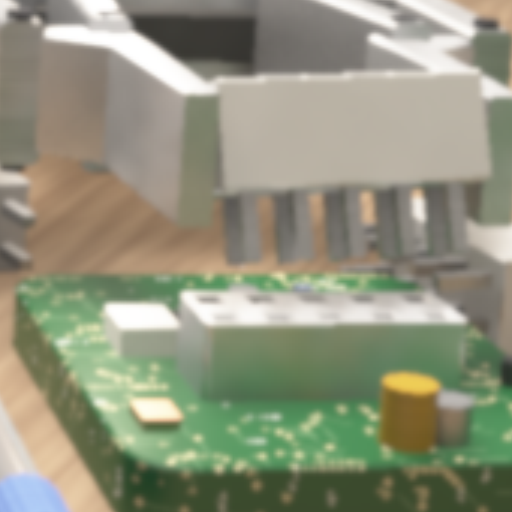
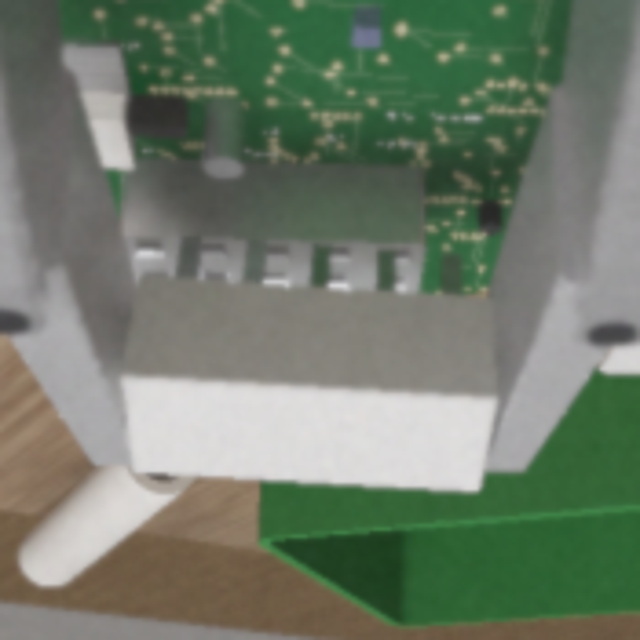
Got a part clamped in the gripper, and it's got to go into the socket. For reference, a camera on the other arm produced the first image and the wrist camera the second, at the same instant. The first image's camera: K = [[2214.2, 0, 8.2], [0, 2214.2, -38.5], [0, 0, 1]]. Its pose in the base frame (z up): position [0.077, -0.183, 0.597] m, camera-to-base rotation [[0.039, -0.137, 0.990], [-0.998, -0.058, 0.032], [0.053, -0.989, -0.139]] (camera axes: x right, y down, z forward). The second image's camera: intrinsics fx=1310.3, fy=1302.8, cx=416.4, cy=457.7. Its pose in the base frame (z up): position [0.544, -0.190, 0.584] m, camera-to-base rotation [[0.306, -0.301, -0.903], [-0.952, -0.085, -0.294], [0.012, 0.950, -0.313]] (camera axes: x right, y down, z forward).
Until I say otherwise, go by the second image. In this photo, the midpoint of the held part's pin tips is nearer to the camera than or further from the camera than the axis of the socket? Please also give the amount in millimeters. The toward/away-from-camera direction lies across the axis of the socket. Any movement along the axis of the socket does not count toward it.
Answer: 8 mm nearer
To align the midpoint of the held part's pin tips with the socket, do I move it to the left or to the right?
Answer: Left
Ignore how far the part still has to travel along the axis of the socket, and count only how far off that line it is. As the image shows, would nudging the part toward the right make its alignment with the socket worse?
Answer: Yes
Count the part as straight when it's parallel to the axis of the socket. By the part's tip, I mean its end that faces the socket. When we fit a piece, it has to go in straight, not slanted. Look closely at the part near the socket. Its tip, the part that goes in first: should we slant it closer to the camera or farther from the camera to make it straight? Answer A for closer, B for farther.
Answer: A
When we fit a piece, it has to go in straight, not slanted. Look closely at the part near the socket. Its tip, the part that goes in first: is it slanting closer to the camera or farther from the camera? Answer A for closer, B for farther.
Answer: B
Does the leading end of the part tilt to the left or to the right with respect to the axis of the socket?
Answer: Right
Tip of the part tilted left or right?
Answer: Right
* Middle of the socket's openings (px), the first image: (322, 307)
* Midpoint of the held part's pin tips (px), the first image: (347, 259)
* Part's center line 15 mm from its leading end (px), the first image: (338, 158)
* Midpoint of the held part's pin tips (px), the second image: (321, 275)
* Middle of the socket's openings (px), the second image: (274, 266)
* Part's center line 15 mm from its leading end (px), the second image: (314, 363)
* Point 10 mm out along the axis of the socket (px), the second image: (273, 335)
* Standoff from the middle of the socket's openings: 5 mm
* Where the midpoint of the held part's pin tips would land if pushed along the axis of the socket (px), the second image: (322, 240)
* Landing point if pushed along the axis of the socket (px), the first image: (344, 291)
